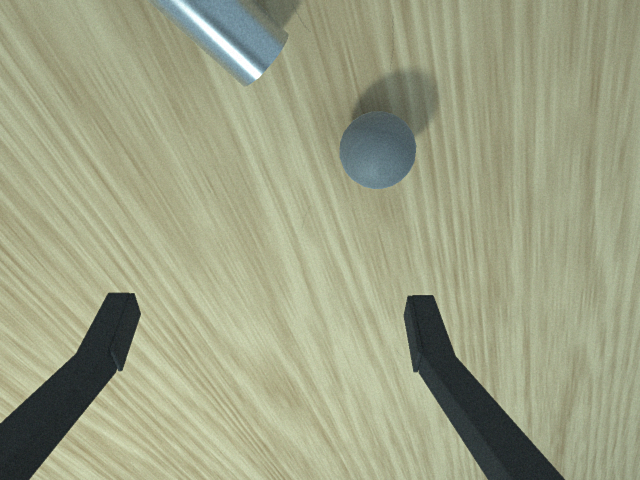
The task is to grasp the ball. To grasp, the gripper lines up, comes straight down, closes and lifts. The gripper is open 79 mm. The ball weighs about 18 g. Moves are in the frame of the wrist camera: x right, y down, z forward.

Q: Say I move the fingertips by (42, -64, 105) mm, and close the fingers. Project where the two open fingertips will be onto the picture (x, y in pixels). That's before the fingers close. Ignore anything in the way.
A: (296, 150) and (452, 152)

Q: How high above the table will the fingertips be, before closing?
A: 21 mm

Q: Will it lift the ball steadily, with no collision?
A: Yes

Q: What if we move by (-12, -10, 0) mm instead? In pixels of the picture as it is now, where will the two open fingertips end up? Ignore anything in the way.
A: (98, 270) and (366, 272)

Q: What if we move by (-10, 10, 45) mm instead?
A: (153, 313) and (358, 315)
